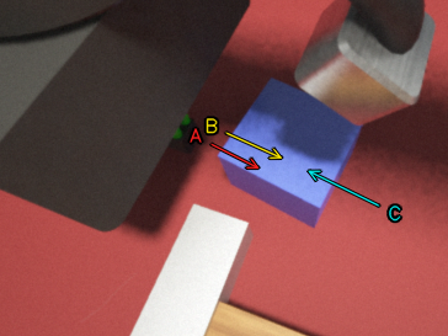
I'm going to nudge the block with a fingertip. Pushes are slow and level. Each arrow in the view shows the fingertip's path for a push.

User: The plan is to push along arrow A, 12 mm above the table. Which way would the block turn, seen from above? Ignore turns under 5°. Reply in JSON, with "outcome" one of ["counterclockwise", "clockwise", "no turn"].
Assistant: {"outcome": "counterclockwise"}
